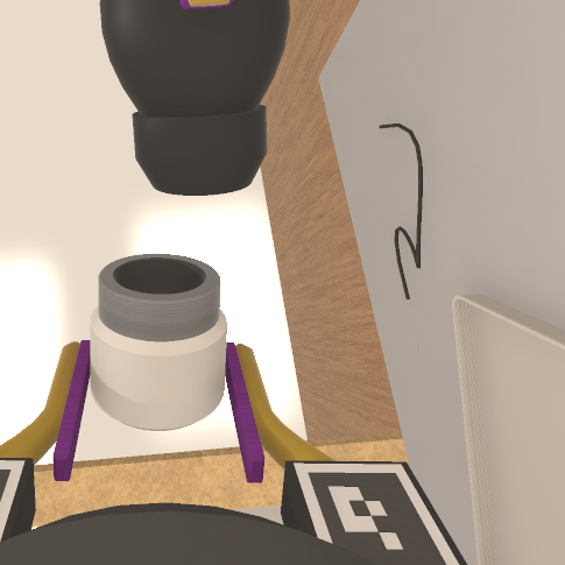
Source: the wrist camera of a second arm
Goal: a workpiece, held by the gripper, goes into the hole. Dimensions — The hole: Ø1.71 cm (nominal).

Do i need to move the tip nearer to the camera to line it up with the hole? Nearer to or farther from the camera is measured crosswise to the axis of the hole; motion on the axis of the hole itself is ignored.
No

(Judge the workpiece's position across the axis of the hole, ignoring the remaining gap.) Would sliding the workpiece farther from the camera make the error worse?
No

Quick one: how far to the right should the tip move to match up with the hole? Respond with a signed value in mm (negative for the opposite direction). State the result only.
-6

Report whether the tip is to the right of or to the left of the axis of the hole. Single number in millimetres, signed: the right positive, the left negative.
6

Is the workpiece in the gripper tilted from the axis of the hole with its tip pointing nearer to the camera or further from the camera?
Further
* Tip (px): (201, 181)
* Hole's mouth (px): (159, 274)
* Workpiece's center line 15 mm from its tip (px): (196, 62)
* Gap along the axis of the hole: 24 mm
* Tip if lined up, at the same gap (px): (161, 151)
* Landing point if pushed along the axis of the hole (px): (196, 355)
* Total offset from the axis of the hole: 28 mm
